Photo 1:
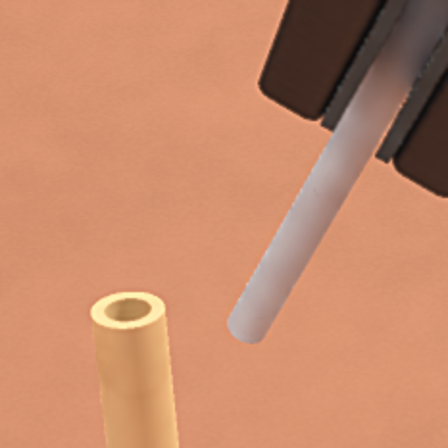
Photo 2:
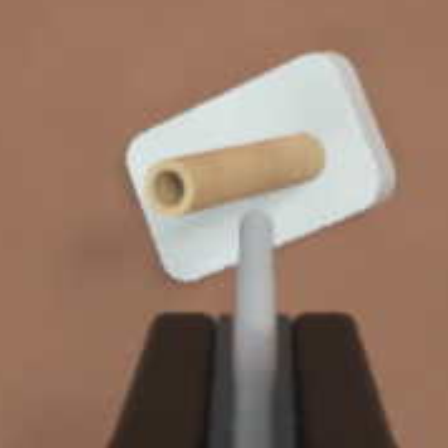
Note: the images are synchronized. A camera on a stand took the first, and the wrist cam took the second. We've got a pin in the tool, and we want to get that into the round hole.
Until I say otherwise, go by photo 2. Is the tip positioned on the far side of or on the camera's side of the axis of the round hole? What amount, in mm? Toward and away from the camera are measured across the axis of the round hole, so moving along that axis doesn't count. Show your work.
Photo 2: tip at (256,224), round hole at (168,188)
Photo 1: tip at (246,327), round hole at (127,309)
Let g be the gap along the axis, d the offset away from photo 2's camera, and s the offset downward in photo 2
s ≈ 7.7 mm
In photo 2 it looks -10.3 mm out along the axis: 0.56 g + 0.83 d - 0.03 s = -10.3
In photo 1 it looks -3.1 mm out along the axis: 0.87 g + 0.03 d - 0.49 s = -3.1
Solving: g = 1.2 mm, d = -13.0 mm
Answer: Camera's side, 13.0 mm
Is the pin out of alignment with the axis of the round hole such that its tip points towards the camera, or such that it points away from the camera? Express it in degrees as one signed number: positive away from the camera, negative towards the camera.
25
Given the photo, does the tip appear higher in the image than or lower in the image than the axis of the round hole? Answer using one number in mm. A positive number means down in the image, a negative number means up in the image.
7.7
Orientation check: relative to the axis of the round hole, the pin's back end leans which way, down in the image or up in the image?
Down
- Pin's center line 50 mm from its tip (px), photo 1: (424,19)
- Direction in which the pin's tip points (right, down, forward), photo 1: [-0.41, 0.53, 0.74]
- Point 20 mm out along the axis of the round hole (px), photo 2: (81,208)
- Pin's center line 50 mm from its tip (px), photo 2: (253,426)
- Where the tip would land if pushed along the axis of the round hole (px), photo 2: (261,223)
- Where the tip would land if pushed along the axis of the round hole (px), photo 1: (247,337)
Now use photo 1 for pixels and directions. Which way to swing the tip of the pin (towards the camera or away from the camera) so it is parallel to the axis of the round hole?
Towards
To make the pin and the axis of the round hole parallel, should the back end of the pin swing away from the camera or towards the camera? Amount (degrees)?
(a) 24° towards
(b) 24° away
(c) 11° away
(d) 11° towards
b
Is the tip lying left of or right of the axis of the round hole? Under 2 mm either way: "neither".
Right
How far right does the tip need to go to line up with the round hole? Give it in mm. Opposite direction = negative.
-12.6
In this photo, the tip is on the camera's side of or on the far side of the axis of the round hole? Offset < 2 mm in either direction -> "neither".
Camera's side
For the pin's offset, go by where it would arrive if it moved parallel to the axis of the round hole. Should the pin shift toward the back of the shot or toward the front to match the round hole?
Toward the back
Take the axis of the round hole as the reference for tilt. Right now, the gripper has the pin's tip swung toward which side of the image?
Left
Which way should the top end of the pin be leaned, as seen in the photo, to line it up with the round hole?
Left
